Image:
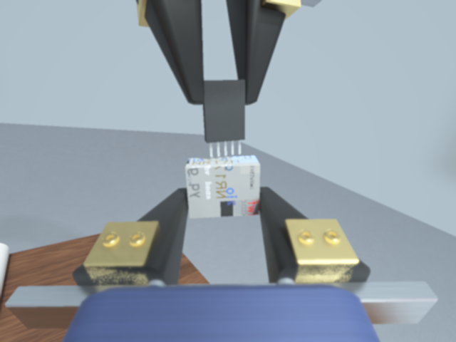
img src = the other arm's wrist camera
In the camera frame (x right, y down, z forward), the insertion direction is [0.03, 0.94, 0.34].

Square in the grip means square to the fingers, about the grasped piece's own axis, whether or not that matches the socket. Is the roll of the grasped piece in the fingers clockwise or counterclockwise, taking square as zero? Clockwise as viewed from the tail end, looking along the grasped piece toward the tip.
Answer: Clockwise
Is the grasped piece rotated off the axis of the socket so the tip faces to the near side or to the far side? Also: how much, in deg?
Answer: 0 degrees
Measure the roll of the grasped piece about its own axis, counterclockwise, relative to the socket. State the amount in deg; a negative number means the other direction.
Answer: 13
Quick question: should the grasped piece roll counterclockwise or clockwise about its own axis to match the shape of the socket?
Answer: Clockwise
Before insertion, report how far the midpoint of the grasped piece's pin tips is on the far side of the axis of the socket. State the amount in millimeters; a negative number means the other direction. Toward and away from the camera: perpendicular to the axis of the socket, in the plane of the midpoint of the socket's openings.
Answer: 2
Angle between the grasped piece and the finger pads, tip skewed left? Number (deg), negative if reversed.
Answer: -3
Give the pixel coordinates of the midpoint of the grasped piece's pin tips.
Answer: (225,155)
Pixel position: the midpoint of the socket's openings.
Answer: (225,159)
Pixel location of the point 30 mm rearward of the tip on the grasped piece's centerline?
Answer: (223,89)
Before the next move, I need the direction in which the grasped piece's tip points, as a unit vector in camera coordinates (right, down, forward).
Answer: [0.03, 0.94, 0.34]
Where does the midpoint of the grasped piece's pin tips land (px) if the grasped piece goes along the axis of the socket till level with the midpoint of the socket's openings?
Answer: (225,158)
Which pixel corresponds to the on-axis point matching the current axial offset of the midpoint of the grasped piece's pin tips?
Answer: (225,156)
